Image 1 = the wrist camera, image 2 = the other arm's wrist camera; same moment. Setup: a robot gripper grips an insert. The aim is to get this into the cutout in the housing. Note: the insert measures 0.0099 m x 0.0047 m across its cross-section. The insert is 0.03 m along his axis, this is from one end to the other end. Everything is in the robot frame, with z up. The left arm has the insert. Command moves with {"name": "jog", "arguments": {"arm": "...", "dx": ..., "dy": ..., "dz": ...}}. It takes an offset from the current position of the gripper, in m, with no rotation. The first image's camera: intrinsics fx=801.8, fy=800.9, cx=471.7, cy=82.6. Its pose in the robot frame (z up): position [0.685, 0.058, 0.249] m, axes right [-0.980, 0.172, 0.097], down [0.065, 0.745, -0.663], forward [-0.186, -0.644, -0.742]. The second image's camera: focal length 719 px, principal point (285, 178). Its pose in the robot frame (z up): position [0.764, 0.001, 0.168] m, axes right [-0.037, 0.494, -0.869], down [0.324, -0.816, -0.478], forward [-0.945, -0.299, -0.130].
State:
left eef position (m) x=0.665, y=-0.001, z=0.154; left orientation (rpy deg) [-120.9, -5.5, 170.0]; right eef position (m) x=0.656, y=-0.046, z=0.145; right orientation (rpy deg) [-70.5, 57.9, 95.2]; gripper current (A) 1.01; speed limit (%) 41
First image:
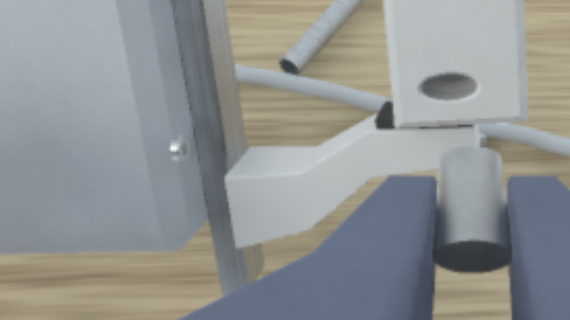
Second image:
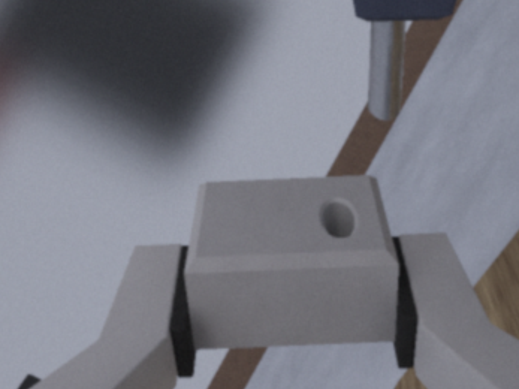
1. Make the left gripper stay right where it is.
{"name": "jog", "arguments": {"arm": "left", "dx": 0.000, "dy": 0.000, "dz": 0.000}}

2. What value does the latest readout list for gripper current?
1.01 A
